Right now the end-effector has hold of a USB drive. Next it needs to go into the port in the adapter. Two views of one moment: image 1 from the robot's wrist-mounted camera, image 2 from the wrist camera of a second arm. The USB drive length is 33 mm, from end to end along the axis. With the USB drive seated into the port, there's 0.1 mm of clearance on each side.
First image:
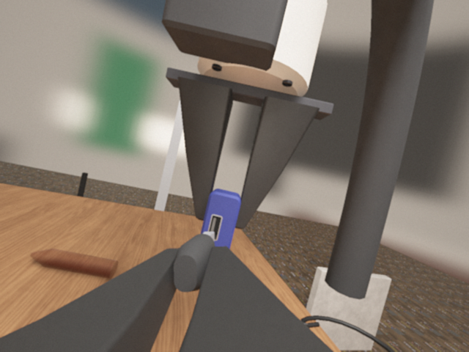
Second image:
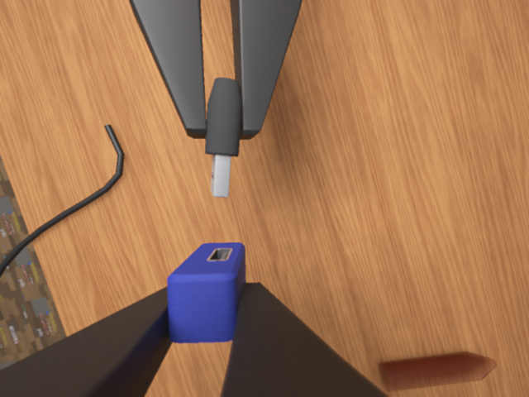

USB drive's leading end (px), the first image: (209, 245)
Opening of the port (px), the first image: (214, 227)
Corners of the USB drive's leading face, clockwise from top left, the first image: (204, 231), (214, 231), (215, 259), (204, 259)
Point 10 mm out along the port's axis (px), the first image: (212, 233)
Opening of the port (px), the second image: (220, 254)
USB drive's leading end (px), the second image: (218, 194)
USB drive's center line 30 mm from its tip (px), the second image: (225, 94)
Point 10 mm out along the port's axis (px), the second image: (219, 221)
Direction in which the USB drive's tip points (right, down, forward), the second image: [-0.09, 0.98, 0.15]
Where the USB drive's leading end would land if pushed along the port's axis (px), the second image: (220, 251)
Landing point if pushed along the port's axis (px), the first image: (214, 232)
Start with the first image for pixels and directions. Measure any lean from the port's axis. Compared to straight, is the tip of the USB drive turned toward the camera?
No
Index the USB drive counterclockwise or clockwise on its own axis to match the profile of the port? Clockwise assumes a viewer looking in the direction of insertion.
Clockwise
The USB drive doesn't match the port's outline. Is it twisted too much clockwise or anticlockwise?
anticlockwise
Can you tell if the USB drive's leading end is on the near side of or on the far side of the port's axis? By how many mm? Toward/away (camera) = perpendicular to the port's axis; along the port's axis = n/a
Far side, 2.6 mm
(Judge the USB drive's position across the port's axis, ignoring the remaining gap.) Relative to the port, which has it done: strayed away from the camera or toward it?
away
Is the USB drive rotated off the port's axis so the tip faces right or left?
Right
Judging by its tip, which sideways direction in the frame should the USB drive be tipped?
Left
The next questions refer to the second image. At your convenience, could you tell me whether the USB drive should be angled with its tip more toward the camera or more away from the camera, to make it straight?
Toward
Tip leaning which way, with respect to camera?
Away from the camera.
